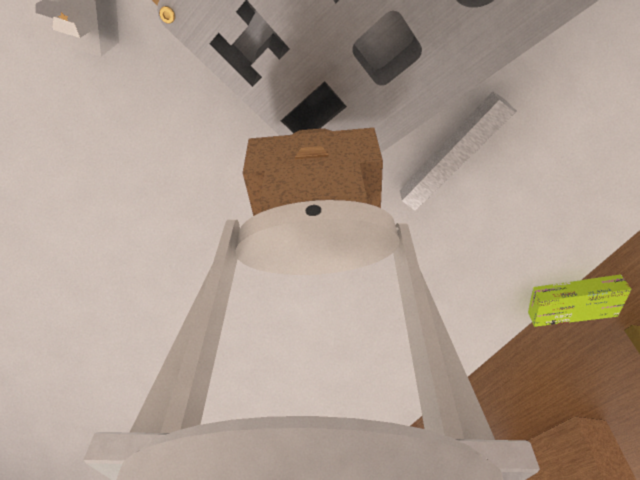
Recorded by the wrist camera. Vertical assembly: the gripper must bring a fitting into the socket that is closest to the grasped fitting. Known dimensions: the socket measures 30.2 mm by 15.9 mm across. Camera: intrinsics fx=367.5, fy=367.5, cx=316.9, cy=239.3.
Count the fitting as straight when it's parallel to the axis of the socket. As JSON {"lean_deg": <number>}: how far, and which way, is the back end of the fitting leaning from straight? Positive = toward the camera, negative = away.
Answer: {"lean_deg": 2.6}
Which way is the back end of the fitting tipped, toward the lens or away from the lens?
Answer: Toward the lens
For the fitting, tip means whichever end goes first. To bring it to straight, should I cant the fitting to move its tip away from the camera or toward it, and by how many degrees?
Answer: Tip toward the camera, 2.6°
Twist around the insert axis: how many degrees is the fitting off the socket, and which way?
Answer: 37.3°, clockwise
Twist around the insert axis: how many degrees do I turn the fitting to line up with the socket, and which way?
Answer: 37.3°, counterclockwise
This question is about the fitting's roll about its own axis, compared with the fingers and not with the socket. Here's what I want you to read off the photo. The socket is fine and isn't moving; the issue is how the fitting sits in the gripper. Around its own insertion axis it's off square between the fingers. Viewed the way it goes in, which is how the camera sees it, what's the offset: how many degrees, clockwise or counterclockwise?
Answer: 5.6 degrees counterclockwise
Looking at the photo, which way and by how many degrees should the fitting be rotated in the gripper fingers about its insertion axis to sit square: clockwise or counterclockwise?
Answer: clockwise, 5.6°
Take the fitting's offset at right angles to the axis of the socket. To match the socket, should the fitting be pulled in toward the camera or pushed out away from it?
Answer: Pulled in
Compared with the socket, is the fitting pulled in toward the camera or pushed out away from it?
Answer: Pushed out
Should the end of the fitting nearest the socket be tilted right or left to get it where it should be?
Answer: right
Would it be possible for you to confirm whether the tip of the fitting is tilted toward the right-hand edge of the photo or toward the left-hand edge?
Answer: It is tilted toward the left-hand edge.
